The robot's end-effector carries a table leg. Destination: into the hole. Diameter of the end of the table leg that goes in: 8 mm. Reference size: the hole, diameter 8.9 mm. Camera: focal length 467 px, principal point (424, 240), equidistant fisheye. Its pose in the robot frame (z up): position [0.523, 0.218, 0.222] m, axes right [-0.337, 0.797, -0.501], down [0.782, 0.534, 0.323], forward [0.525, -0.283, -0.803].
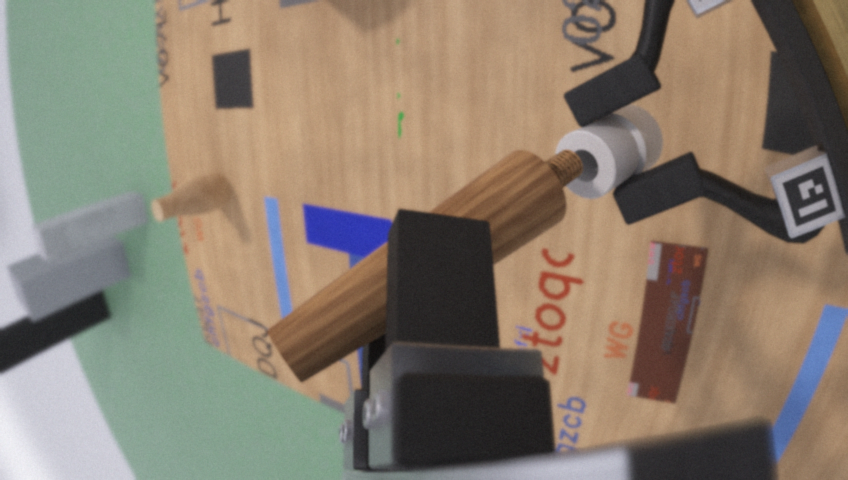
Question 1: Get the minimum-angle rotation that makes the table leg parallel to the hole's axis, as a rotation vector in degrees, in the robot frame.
[-4, -15, -2]
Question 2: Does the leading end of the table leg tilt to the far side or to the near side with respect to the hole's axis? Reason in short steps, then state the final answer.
If it were straight, the table leg would be seen about 36° from end-on
It's seen about 51° from end-on
Its tail end leans 51 - 36 = 15° to the far side, so its leading end points to the near side
Answer: near side
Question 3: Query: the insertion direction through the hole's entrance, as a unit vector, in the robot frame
[-0.27, 0.22, -0.94]
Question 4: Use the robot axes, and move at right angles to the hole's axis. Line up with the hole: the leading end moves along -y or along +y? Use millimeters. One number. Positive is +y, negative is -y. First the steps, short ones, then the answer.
Move toward the bottom of the picture ≈ 2.2 mm, along [0.51, 0.86, 0.06]
Move to the far side ≈ -0.6 mm, along [0.81, -0.47, -0.35]
y: 2.2 × 0.86 + -0.6 × -0.47 = 2.2 mm
Answer: 2.2
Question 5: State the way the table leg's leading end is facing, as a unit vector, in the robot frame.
[-0.51, 0.26, -0.82]
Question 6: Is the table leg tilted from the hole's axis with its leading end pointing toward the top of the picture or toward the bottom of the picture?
up
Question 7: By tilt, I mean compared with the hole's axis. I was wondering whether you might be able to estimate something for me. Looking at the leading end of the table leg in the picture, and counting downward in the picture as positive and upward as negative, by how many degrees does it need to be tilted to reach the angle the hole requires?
+5°
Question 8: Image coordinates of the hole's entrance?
(583, 165)
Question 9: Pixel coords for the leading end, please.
(571, 162)
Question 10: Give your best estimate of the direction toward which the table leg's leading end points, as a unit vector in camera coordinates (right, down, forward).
[0.79, -0.52, 0.32]
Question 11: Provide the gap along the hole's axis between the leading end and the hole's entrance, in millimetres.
3.1
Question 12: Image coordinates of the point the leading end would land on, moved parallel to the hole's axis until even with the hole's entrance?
(577, 159)
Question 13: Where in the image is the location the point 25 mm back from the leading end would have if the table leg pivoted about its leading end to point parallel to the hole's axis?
(512, 194)
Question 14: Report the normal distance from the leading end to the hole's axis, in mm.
2.3
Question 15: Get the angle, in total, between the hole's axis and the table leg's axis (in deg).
15
